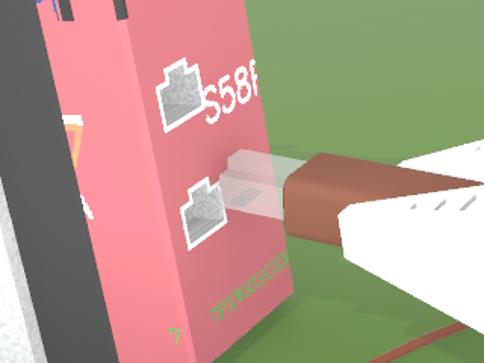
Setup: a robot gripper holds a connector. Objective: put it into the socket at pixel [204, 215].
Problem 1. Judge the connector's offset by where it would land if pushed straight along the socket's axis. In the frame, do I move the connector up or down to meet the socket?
down

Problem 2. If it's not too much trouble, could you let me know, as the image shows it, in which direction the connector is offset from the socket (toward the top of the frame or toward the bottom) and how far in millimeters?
Toward the top of the frame, 7 mm

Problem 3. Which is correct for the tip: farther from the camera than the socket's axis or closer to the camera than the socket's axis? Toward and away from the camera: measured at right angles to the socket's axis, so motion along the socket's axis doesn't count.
Farther

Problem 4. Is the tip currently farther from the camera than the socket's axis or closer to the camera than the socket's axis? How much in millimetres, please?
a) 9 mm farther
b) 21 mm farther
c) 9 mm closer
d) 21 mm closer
a

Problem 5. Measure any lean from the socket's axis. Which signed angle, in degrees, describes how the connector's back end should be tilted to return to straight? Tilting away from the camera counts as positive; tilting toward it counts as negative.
-4°
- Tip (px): (234, 179)
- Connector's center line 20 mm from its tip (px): (326, 197)
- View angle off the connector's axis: 61 degrees
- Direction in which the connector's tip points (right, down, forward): [-0.89, -0.21, 0.41]

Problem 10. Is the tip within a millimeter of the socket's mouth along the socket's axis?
Yes
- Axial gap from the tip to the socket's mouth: 1 mm
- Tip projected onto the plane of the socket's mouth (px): (232, 179)
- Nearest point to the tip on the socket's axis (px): (207, 215)
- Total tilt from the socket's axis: 8 degrees
